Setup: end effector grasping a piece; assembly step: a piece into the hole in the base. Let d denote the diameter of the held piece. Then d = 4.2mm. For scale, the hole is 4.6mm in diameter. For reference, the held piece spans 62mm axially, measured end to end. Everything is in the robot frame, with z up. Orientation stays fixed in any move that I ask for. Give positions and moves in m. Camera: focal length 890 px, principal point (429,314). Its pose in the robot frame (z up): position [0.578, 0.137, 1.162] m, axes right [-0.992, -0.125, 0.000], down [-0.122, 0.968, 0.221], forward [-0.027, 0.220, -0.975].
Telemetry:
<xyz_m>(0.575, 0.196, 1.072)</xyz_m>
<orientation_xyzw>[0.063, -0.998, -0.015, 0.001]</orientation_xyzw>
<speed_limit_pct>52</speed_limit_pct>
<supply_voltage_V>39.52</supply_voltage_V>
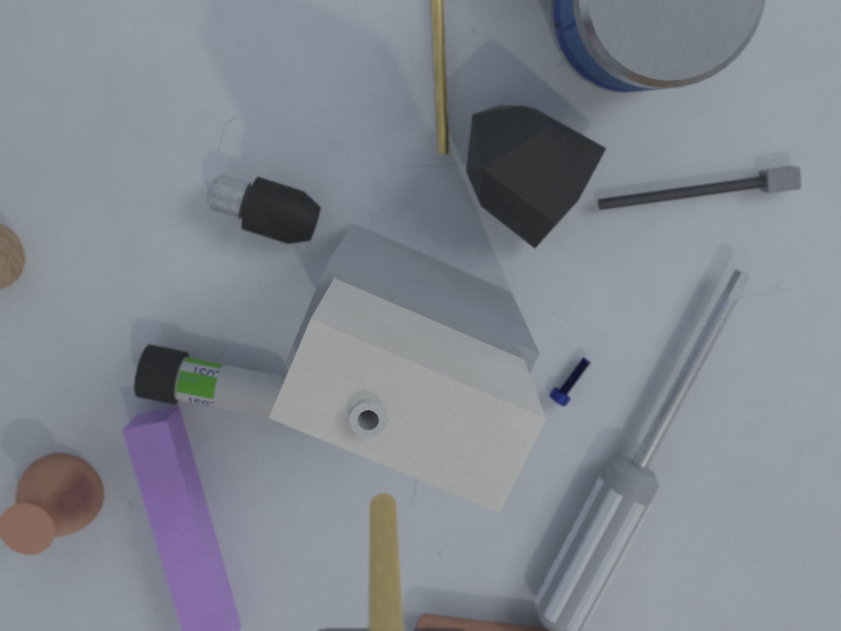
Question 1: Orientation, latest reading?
[0.063, -0.998, -0.015, 0.001]

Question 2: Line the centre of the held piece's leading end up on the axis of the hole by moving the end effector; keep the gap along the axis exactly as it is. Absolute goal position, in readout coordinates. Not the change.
(0.580, 0.202, 1.072)

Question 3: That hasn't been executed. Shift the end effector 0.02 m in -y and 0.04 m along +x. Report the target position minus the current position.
(0.040, -0.020, 0.000)
